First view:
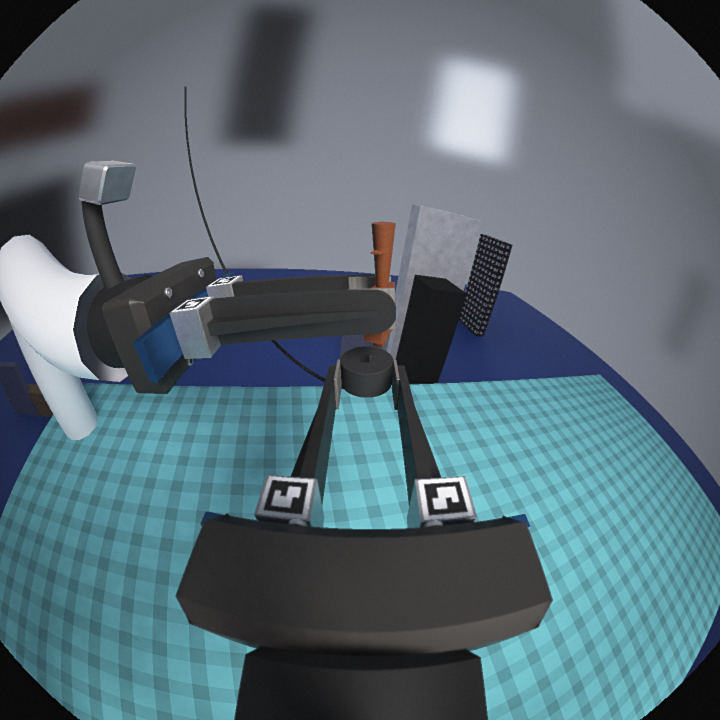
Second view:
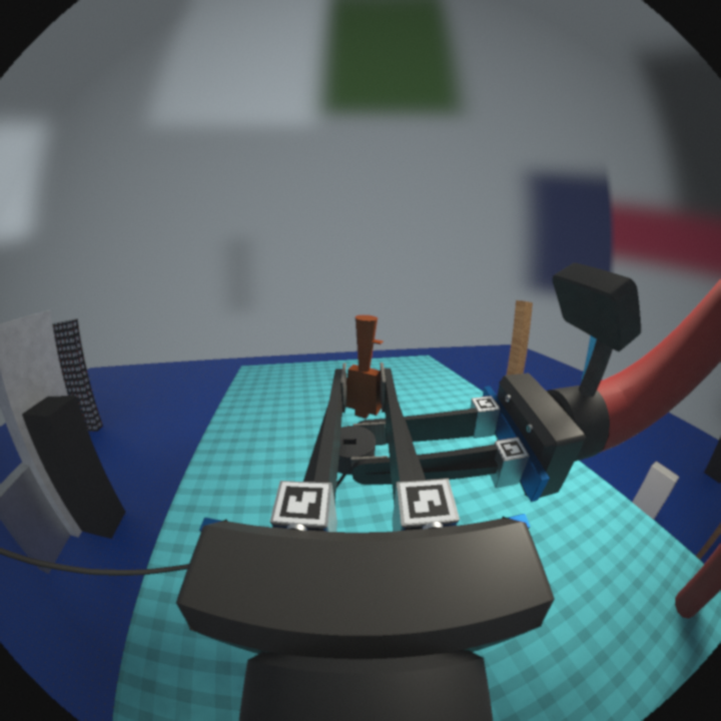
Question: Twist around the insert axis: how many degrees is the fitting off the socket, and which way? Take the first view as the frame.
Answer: 24°, clockwise
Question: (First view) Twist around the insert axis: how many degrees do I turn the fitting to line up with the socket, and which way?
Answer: 24°, counterclockwise
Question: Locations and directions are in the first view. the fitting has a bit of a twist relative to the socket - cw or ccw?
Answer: cw
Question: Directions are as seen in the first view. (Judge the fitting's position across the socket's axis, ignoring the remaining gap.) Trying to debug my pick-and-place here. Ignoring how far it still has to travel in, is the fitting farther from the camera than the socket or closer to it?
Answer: Closer
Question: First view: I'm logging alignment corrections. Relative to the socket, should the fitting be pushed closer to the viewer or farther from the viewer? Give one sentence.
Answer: It should be pushed farther from the viewer.
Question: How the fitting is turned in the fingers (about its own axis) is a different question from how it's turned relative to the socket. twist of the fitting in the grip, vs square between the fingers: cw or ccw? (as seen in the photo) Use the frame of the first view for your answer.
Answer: cw
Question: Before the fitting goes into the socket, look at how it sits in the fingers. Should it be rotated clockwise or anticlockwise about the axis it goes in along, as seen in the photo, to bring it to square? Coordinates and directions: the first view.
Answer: It should be rotated anticlockwise.
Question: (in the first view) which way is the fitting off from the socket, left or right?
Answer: right
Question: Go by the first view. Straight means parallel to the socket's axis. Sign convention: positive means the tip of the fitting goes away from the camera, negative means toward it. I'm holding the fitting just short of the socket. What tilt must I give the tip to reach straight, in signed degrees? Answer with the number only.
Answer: -3
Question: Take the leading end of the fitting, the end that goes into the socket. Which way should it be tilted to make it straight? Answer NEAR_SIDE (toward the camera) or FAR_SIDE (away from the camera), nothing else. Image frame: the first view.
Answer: NEAR_SIDE
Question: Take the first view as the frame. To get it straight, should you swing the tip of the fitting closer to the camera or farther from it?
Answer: closer
